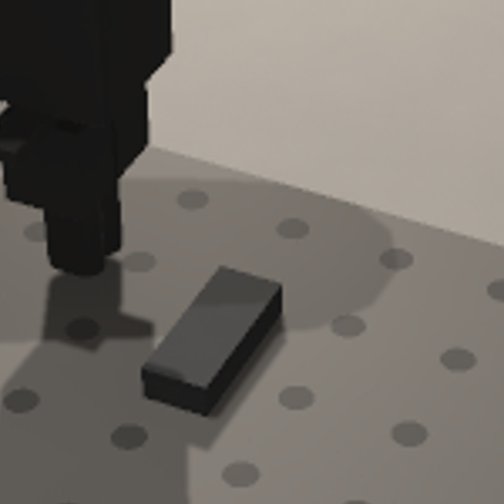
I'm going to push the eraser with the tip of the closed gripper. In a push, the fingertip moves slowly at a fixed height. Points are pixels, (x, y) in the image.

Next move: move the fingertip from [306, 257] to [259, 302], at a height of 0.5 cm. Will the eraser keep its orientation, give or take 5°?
Yes
